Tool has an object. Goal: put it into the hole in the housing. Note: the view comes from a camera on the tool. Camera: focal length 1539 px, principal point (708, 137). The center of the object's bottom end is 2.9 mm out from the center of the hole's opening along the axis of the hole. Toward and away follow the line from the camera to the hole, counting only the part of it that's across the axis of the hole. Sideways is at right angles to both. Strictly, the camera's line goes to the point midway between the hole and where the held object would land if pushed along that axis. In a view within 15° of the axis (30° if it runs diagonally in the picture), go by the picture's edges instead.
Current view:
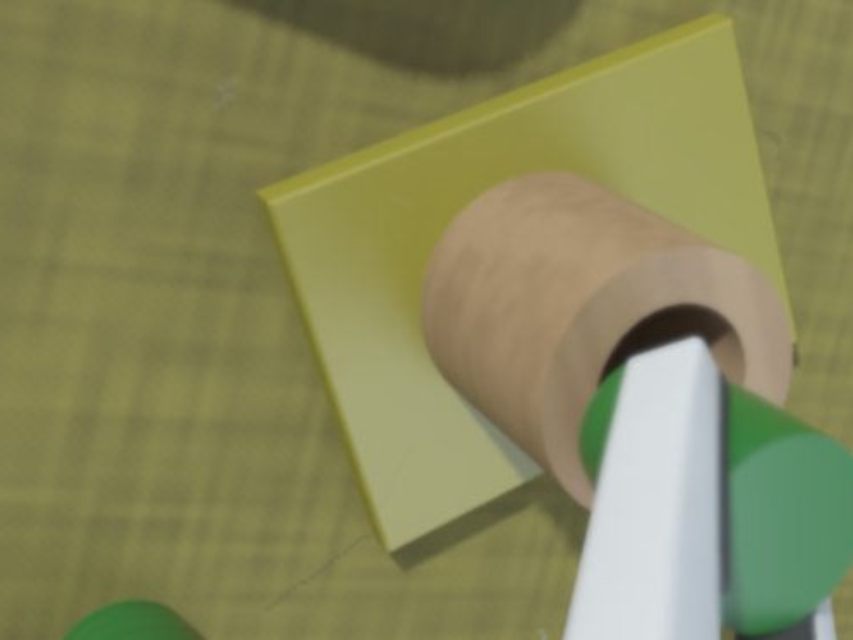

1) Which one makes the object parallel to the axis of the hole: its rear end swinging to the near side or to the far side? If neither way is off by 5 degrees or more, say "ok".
ok

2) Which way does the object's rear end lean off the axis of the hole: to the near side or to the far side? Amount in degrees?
Far side, 1 degree

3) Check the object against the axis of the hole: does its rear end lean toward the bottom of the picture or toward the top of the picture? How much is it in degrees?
Down, 1 degree

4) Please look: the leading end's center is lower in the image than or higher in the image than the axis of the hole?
Lower

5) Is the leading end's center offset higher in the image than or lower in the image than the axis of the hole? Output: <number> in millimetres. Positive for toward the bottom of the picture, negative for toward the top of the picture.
+5

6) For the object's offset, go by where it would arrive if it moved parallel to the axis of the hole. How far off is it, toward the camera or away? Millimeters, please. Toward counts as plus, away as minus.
+2 mm

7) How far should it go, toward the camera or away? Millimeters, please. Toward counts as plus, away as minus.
-2 mm

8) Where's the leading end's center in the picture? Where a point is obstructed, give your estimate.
(647, 426)

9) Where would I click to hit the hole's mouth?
(672, 386)

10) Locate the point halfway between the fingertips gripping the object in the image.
(731, 467)

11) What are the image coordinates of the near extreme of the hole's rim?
(615, 343)

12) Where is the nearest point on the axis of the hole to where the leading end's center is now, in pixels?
(686, 396)

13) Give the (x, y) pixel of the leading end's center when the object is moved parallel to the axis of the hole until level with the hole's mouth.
(633, 416)

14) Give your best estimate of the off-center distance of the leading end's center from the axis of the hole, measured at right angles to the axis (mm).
5 mm
